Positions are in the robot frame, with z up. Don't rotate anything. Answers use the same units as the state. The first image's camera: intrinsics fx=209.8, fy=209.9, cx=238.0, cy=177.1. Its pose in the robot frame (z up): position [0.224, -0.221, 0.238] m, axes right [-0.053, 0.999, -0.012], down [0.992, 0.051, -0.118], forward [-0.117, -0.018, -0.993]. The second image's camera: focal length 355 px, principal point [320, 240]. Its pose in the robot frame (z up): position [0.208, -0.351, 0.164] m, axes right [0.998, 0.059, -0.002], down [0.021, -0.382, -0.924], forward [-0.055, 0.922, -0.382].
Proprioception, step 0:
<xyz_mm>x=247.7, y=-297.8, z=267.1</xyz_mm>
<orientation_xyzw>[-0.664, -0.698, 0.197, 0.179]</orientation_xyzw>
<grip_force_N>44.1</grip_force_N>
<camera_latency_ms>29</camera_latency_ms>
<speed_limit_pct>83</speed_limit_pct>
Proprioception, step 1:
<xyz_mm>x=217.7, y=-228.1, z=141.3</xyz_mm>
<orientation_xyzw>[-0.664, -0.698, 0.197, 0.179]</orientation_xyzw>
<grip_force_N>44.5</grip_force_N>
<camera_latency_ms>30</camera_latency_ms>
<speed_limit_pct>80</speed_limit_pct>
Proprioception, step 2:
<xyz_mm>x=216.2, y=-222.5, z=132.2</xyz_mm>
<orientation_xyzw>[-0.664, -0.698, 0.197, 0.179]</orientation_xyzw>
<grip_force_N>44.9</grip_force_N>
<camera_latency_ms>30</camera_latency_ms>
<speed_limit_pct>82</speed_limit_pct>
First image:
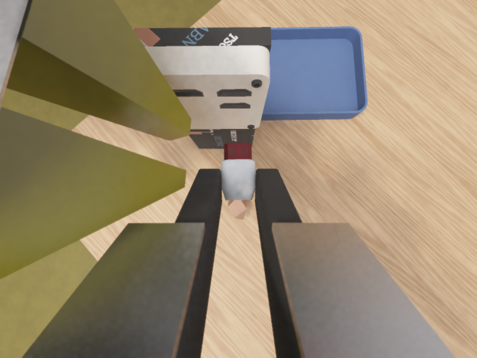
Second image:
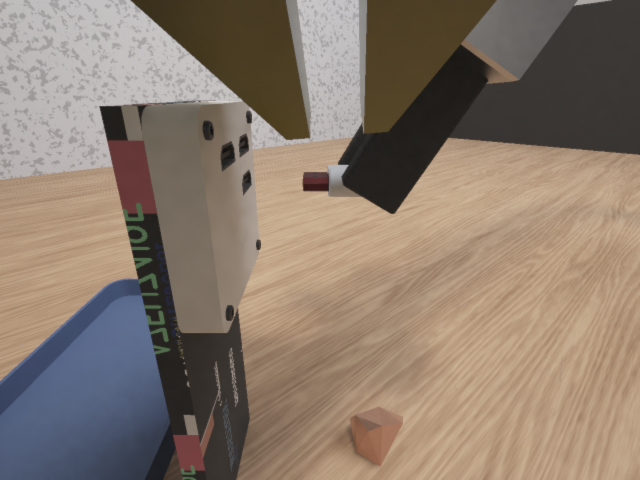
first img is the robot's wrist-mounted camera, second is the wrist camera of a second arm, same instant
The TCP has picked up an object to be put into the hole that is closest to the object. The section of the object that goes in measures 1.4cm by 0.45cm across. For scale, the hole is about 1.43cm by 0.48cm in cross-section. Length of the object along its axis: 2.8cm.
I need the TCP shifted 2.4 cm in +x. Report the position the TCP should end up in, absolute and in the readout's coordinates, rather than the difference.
x=240.2, y=-222.5, z=132.2

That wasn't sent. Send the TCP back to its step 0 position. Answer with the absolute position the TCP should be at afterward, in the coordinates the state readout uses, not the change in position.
x=247.7, y=-297.8, z=267.1

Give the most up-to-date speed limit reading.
82%

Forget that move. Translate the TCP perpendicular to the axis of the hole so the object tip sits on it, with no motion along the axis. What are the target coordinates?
x=216.3, y=-223.9, z=132.4
